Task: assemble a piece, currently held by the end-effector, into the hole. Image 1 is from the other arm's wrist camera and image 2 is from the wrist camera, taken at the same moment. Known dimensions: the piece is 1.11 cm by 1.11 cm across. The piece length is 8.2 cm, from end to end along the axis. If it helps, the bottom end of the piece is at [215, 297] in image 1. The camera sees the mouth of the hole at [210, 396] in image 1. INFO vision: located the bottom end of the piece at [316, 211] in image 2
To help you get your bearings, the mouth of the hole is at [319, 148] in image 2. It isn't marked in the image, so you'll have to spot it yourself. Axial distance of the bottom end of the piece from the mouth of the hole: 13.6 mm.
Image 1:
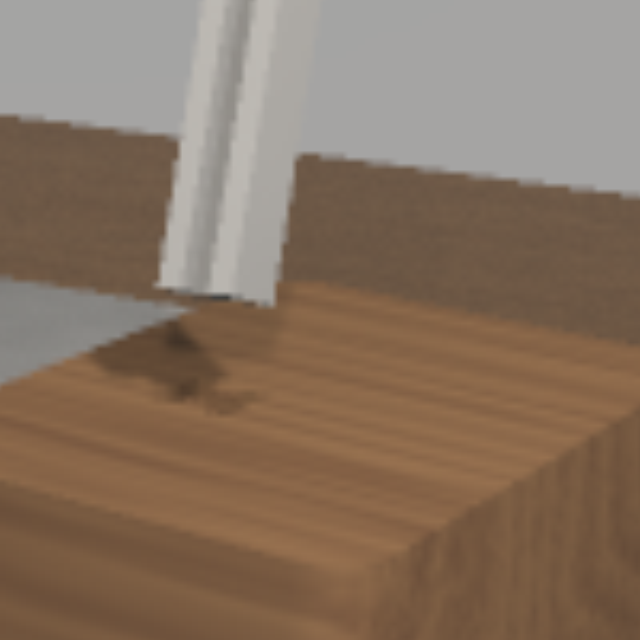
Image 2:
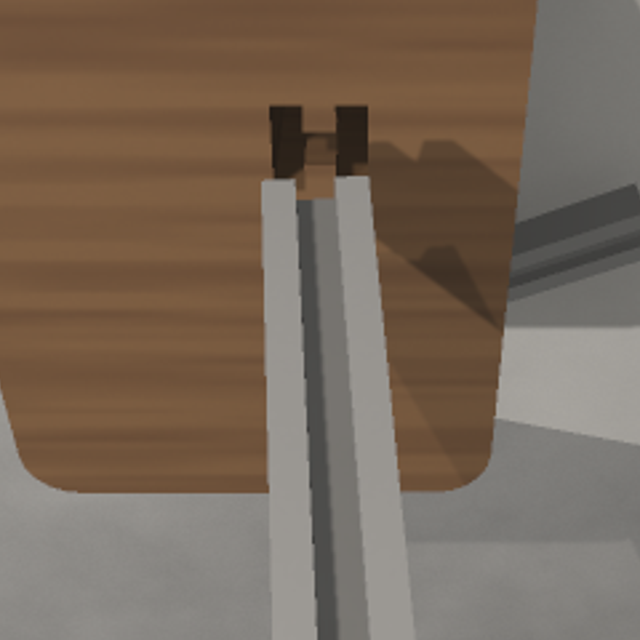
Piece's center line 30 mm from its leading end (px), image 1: [251, 70]
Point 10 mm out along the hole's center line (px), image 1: [214, 323]
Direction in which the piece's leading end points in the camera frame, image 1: [-0.16, 0.99, -0.03]
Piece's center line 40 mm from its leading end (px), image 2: [339, 577]
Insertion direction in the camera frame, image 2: [-0.01, -0.59, 0.81]
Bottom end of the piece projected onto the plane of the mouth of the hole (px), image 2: [320, 148]
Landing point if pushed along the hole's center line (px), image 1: [210, 396]
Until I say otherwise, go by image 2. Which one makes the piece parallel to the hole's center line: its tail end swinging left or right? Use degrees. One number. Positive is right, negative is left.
-6
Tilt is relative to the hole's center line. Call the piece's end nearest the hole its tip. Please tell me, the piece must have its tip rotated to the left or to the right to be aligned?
To the right.
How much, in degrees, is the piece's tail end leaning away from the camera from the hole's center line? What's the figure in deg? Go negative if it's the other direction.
19
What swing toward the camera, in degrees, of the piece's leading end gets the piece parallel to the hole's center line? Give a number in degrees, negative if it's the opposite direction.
-19
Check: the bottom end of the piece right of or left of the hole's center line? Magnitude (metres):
Right, 0.0001 m
